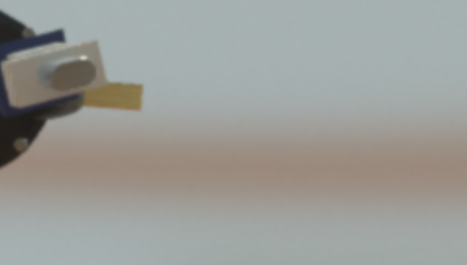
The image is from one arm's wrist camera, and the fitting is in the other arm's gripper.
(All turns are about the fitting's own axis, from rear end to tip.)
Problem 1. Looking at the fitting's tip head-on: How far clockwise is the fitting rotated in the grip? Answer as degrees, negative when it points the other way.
-18.6
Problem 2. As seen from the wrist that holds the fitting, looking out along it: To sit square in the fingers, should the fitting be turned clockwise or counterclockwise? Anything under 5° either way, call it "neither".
Counterclockwise
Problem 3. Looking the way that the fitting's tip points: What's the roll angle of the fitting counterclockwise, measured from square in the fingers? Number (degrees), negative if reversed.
-18.6
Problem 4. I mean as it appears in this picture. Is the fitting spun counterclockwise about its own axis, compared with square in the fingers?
Yes
